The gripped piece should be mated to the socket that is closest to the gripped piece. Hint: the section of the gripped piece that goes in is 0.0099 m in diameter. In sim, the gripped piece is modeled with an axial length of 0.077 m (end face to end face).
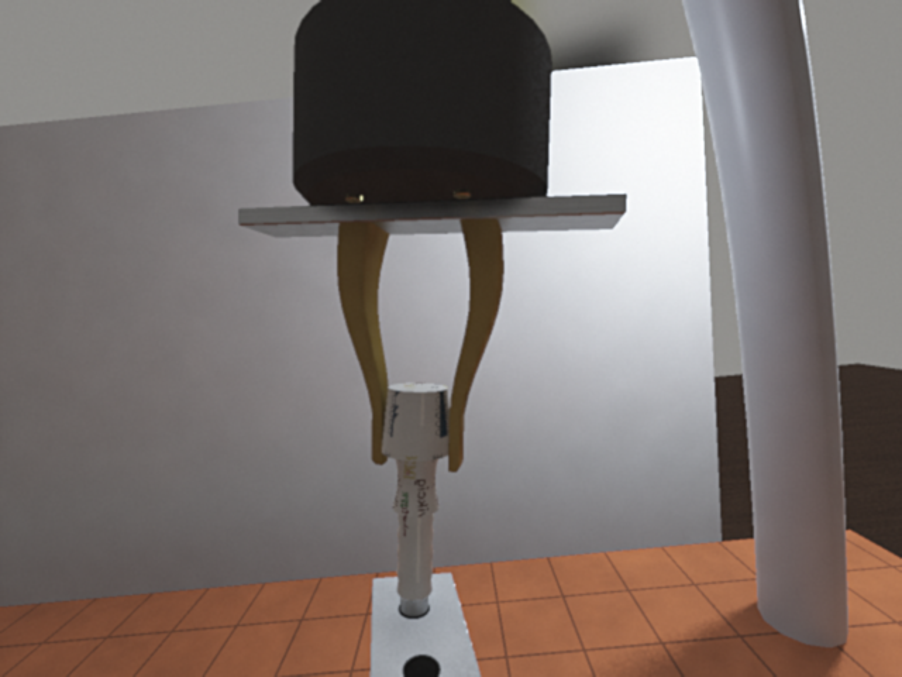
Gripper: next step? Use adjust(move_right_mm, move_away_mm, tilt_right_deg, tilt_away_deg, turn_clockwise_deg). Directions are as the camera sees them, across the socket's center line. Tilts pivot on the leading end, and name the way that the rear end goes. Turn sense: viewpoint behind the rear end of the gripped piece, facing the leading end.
adjust(-0.1, -0.2, 0, 0, 0)
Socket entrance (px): [414, 608]
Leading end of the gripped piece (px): [414, 607]
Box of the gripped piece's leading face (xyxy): [400, 598, 427, 616]
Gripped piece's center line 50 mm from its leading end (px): [416, 465]
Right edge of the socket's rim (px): [429, 607]
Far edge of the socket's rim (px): [414, 598]
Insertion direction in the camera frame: [-0.02, 1.00, 0.03]
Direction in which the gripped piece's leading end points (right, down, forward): [-0.02, 1.00, 0.03]

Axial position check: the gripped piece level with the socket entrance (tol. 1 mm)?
Yes
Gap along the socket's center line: 0.2 mm
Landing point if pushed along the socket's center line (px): [414, 607]
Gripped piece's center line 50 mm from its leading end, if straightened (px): [417, 465]
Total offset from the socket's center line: 0.2 mm
